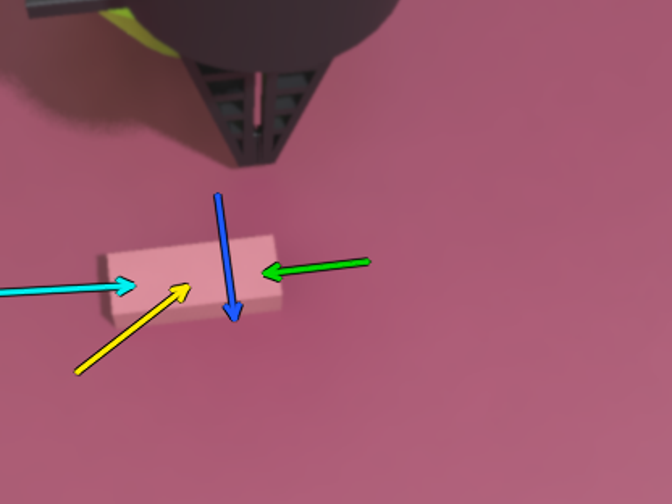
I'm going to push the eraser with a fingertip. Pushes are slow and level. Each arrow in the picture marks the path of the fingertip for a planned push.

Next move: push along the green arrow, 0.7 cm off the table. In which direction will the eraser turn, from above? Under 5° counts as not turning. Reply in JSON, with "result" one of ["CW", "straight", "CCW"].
{"result": "straight"}
